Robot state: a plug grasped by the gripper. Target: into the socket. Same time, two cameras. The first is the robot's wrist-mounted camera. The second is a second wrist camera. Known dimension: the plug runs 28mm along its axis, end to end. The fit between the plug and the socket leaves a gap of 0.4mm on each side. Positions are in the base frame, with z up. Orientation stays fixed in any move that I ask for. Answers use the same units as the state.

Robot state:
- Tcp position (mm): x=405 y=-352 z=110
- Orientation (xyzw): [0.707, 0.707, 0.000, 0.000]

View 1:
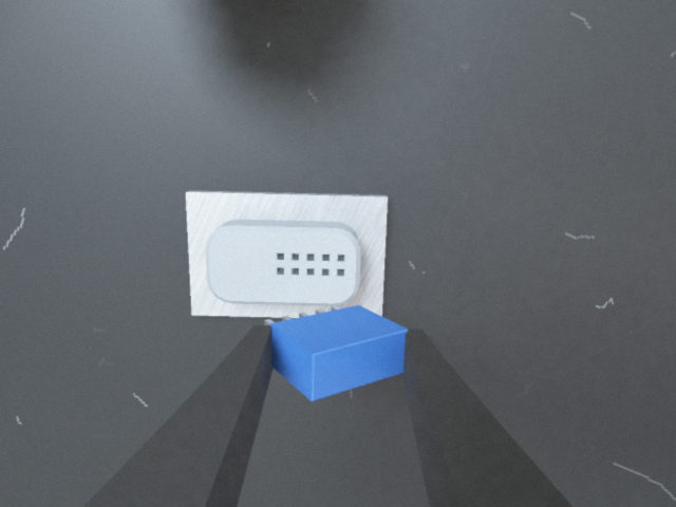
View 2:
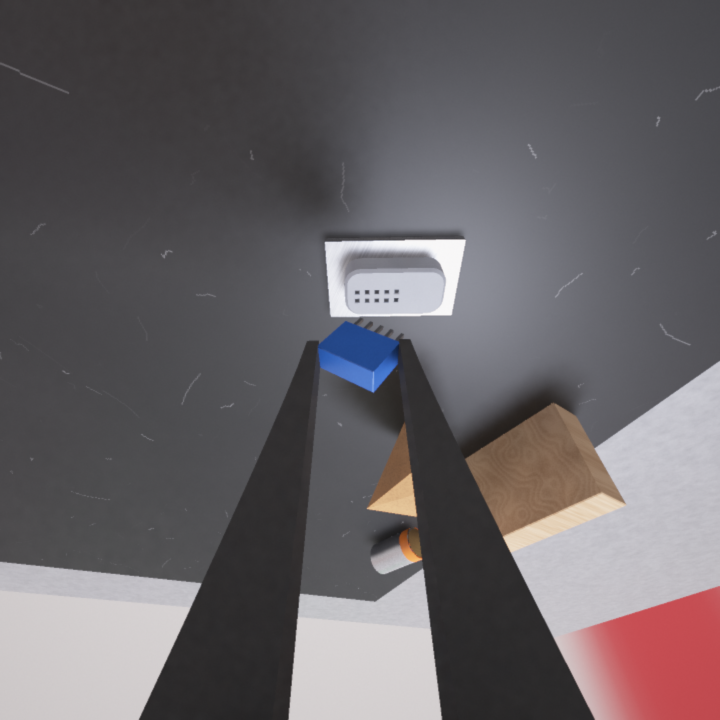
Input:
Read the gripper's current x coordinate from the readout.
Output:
405

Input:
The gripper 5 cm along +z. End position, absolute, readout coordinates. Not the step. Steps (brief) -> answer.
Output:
Now at x=405 y=-352 z=110
Move by x=0 y=0 z=50
x: 405 + 0 = 405
y: -352 + 0 = -352
z: 110 + 50 = 160
Answer: x=405 y=-352 z=160

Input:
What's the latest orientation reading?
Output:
[0.707, 0.707, 0.000, 0.000]
